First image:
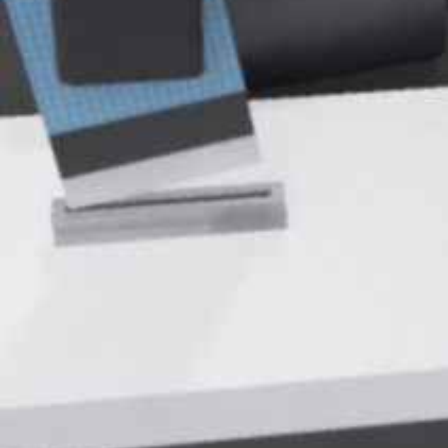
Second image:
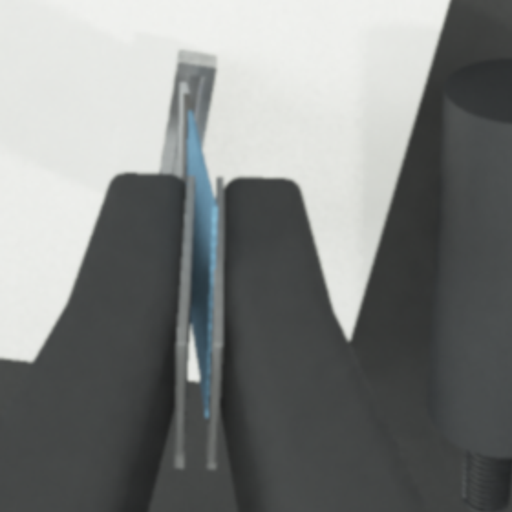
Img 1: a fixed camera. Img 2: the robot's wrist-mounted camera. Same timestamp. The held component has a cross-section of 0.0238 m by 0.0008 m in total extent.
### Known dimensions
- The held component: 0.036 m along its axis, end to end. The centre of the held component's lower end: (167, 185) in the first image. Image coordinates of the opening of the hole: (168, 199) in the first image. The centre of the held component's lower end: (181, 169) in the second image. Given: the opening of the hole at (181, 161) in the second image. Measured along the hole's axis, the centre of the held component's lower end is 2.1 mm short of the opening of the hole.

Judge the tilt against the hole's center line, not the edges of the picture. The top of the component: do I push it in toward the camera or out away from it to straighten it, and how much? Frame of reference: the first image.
In toward the camera, 6 degrees
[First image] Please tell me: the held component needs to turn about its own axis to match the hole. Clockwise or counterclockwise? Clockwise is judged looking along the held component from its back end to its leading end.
Clockwise
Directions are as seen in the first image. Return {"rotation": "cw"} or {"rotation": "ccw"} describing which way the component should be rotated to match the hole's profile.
{"rotation": "cw"}
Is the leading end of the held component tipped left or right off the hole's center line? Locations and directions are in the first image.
Right
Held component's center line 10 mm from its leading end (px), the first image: (146, 111)
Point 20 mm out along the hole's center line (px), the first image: (148, 55)
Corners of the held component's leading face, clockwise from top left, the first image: (71, 206), (260, 161), (261, 163), (71, 209)
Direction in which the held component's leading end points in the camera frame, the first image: [0.11, 0.84, 0.53]
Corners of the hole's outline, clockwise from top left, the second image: (189, 76), (201, 78), (173, 238), (162, 237)
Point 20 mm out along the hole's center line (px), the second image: (175, 247)
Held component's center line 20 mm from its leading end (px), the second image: (196, 241)
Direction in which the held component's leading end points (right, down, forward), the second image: [-0.14, -0.39, 0.91]
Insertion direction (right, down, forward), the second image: [-0.03, -0.49, 0.87]
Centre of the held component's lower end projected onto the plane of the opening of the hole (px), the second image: (182, 161)
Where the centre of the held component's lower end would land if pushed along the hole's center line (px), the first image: (169, 199)
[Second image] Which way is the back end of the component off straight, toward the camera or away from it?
Toward the camera, by 7°.
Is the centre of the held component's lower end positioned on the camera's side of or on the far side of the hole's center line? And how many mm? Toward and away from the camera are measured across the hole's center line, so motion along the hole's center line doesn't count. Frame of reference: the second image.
0.0 mm
